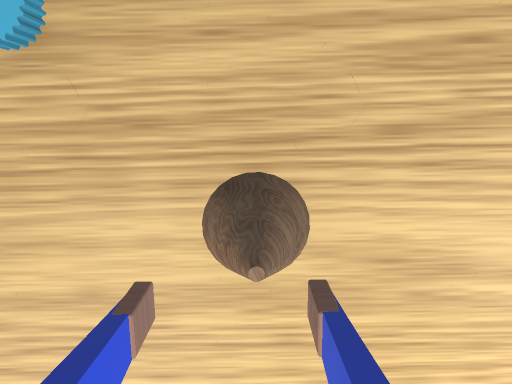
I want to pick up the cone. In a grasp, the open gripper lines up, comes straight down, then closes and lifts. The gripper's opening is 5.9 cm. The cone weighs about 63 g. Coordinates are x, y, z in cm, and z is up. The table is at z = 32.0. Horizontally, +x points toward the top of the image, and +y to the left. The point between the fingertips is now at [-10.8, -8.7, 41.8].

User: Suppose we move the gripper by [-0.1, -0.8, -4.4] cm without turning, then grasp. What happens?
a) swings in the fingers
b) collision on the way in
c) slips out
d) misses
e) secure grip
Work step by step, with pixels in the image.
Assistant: Open fingertips: [192, 261] and [311, 259]
Their height above the table: 5.4 cm
Way in: clear.
The fingers overlap it by 2.4 cm from their tips.
Width at the pads: 2.5 cm
Once gripped, the pads press on it about 20° from head-on.
Weight: about 63 g
Center of mass: [256, 235], 0.3 cm horizontally from the middle of where it's gripped
The pads can hold that.
Answer: e
